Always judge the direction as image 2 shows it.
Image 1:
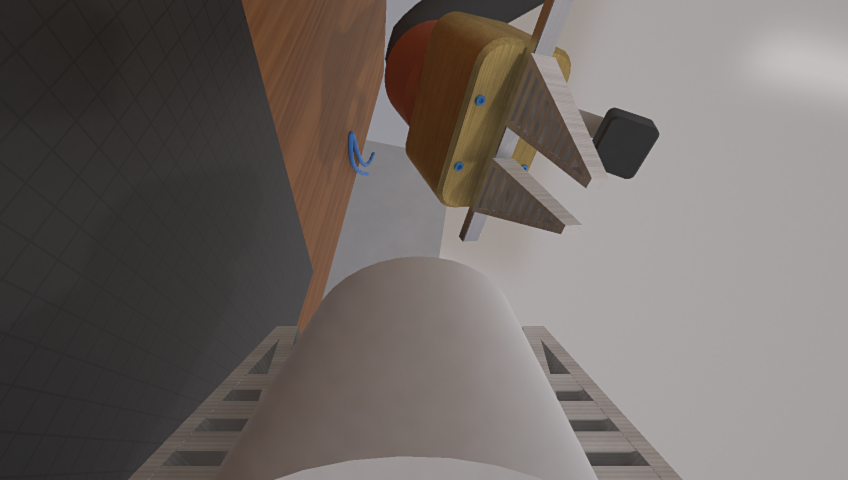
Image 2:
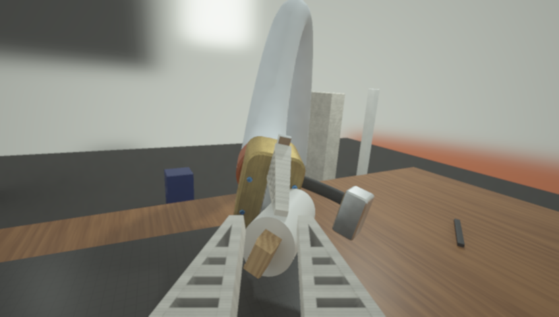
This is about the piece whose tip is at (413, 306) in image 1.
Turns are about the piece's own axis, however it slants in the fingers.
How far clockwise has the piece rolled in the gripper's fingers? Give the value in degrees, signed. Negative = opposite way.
9.7

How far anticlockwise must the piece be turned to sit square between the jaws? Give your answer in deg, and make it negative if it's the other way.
9.7
